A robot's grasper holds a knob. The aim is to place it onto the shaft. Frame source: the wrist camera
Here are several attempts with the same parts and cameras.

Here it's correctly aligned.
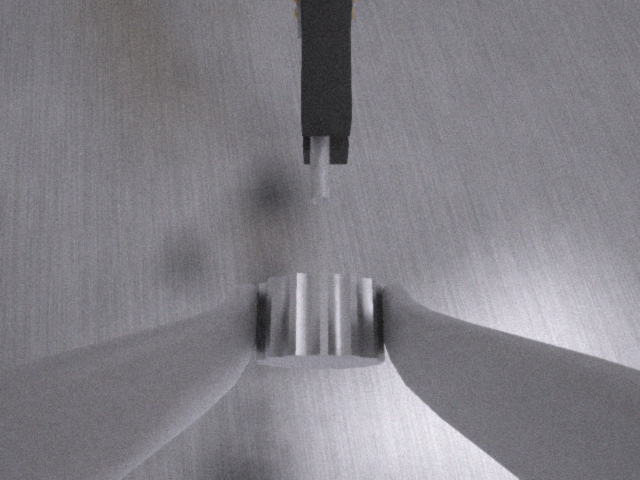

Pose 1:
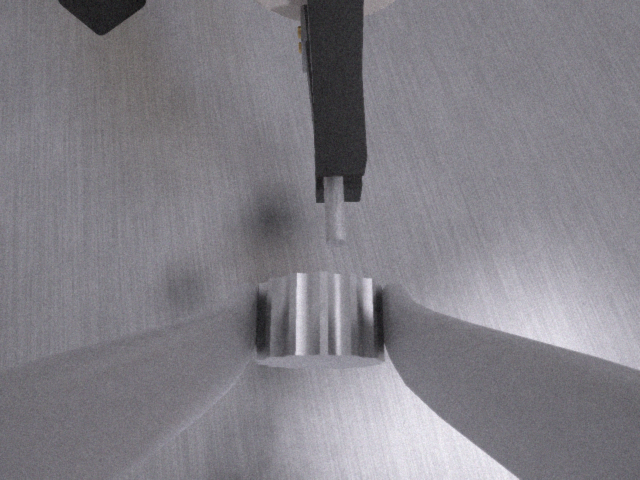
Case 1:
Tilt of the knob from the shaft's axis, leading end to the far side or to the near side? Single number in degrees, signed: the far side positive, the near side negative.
-2
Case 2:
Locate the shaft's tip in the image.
(336, 242)
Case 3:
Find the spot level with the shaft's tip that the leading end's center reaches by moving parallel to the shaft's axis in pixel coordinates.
(318, 242)
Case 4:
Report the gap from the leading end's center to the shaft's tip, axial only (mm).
12.4 mm

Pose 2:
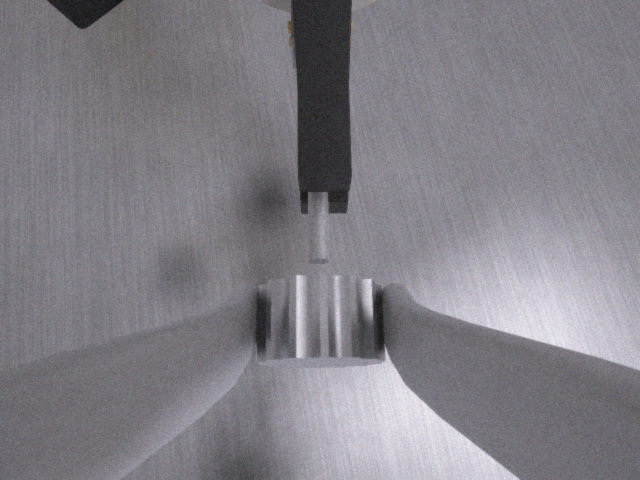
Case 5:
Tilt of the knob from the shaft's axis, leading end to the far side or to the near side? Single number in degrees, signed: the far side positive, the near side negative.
0
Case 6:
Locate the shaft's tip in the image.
(319, 261)
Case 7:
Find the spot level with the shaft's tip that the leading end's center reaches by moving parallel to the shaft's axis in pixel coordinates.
(318, 261)
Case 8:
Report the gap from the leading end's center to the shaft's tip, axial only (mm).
7.2 mm

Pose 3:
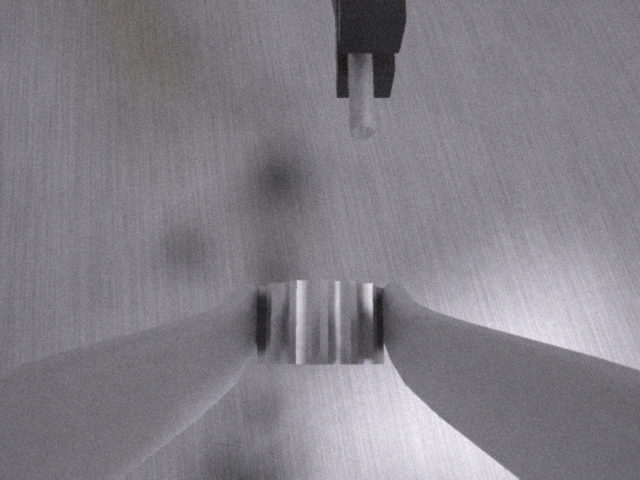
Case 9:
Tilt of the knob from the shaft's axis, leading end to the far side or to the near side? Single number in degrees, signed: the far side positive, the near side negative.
-6
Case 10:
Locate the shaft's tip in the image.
(362, 133)
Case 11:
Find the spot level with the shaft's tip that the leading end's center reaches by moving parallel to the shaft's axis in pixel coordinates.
(319, 195)
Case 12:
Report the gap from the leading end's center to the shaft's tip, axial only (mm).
25.7 mm

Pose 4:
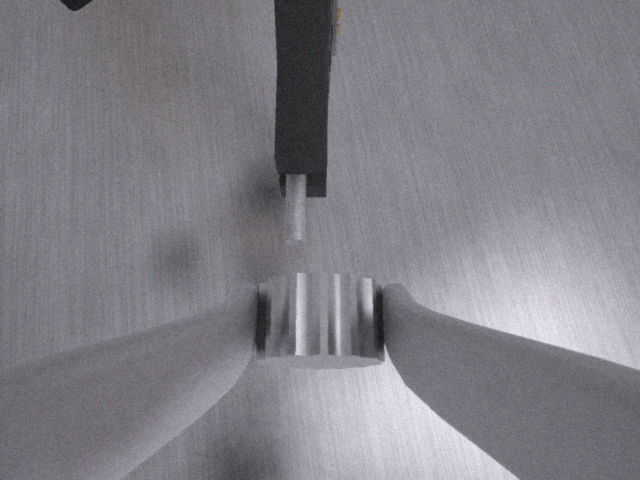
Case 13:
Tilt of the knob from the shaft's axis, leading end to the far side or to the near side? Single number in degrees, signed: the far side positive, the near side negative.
2
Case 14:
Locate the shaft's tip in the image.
(294, 242)
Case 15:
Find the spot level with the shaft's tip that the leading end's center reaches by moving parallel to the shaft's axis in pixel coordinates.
(320, 242)
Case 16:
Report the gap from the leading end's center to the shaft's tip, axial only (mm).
12.3 mm

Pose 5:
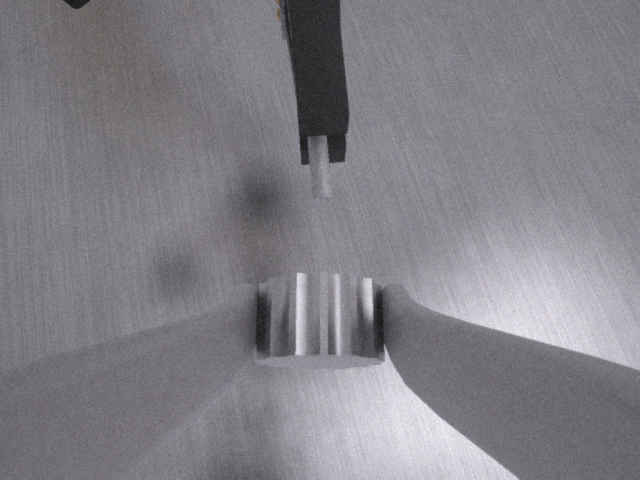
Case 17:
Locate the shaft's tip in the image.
(322, 200)
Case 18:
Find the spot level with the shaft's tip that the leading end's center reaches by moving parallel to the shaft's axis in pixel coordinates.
(312, 203)
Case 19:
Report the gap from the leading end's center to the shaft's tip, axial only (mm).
23.6 mm

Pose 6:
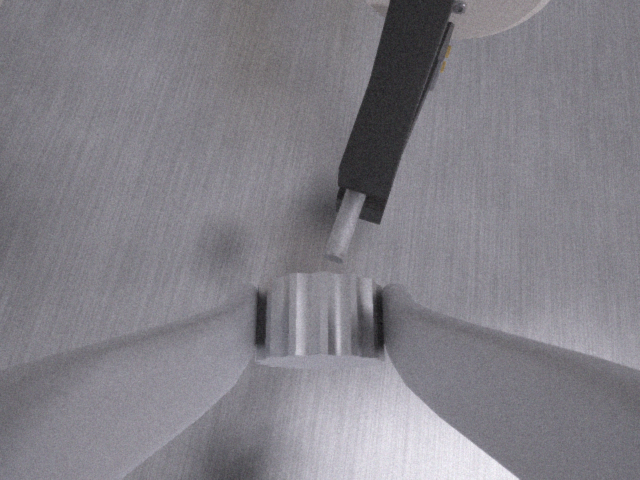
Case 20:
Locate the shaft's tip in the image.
(333, 258)
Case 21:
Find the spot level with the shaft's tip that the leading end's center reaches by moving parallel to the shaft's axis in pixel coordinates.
(328, 262)
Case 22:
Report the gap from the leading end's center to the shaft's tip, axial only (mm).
7.3 mm

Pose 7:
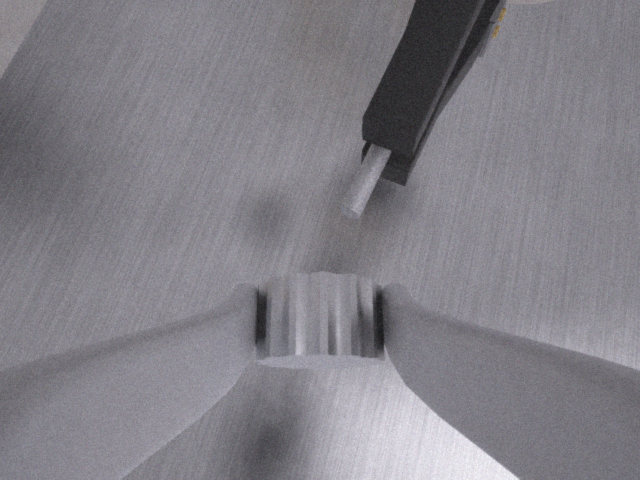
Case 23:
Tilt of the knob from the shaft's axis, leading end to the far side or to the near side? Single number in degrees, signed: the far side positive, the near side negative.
5
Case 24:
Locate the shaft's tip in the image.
(349, 213)
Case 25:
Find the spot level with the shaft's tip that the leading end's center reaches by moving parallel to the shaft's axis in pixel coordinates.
(349, 228)
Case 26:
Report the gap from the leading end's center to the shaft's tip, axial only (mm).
17.8 mm
